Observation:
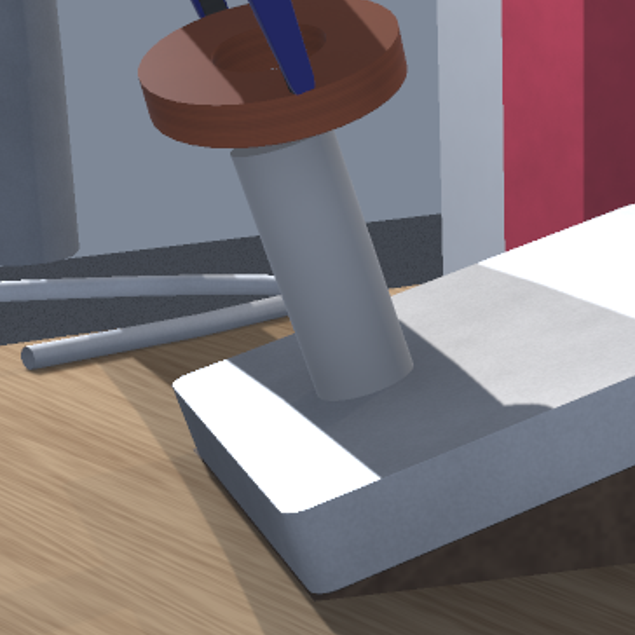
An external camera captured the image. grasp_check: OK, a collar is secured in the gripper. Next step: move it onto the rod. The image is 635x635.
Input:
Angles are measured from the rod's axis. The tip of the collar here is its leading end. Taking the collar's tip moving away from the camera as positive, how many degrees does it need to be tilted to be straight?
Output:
-12.7°

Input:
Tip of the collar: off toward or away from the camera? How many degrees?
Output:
Away, 12.7°

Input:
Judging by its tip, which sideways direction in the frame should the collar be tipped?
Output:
Right

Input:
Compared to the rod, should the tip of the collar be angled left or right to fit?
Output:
Right.

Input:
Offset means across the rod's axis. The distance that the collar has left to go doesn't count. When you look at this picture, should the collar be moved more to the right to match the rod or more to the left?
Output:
left

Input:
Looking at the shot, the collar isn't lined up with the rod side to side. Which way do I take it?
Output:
Left
